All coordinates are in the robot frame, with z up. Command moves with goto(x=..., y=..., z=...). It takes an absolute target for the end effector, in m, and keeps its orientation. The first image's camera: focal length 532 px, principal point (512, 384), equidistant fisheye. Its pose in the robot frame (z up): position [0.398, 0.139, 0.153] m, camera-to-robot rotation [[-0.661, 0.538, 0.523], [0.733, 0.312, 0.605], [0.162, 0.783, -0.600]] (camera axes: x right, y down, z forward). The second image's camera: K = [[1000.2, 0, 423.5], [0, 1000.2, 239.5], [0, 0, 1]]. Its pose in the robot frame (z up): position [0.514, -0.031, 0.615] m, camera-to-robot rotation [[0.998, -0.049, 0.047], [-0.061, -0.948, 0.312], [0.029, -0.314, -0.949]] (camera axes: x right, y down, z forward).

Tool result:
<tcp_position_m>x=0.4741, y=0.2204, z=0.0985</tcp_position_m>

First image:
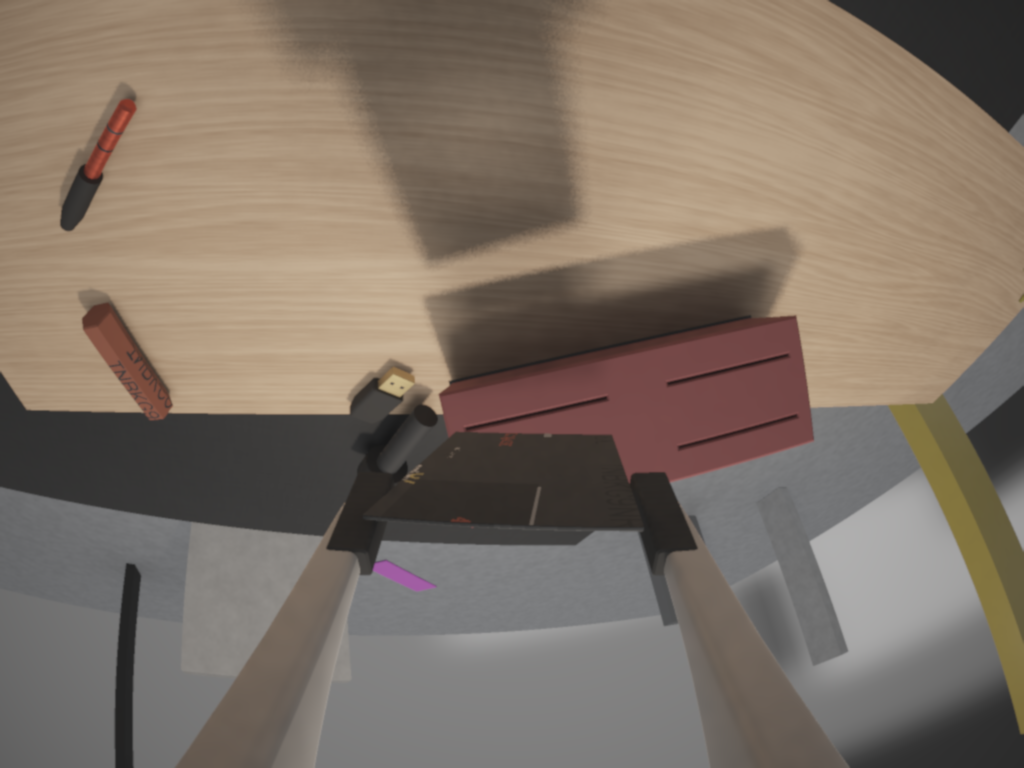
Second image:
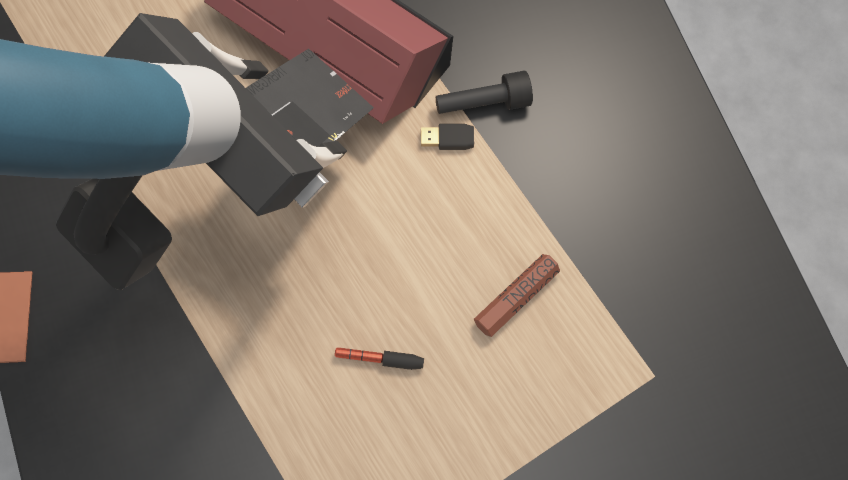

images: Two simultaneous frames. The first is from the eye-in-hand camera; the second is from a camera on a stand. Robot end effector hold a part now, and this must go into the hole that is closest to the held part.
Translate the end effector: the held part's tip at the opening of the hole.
goto(x=0.4778, y=0.2295, z=0.0843)
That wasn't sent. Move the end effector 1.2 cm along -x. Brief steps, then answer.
Now at x=0.4741, y=0.2204, z=0.0985
Move by x=-0.0120, y=0.0000, z=0.0000
x: 0.4741 - 0.0120 = 0.4621
y: 0.2204 + 0.0000 = 0.2204
z: 0.0985 + 0.0000 = 0.0985
Answer: goto(x=0.4621, y=0.2204, z=0.0985)
